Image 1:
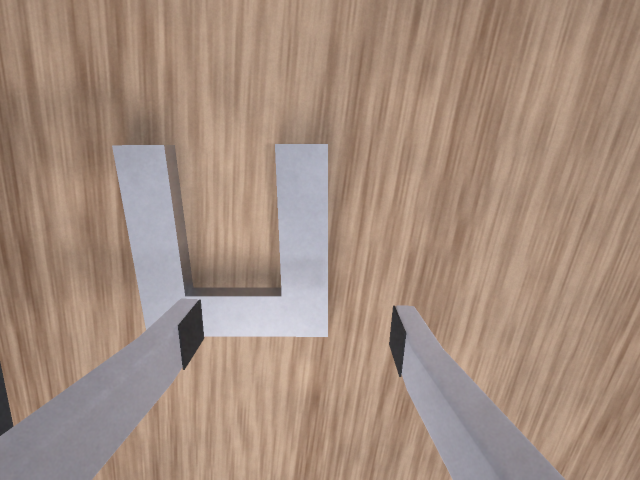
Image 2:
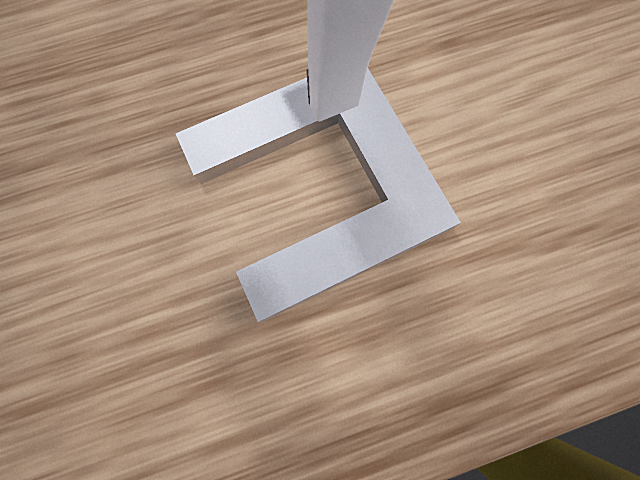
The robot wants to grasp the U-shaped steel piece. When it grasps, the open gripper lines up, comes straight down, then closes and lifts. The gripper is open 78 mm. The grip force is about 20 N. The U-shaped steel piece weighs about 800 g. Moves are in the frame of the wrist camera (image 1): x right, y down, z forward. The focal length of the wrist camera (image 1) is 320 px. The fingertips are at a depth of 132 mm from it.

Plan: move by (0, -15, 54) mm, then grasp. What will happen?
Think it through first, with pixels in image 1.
Open fingertips: (237, 270) and (370, 274)
Their height above the table: 15 mm
Way in: clear.
Between the pads: nothing. They close 3 mm short of it.
Answer: The fingers miss it, and close on air.
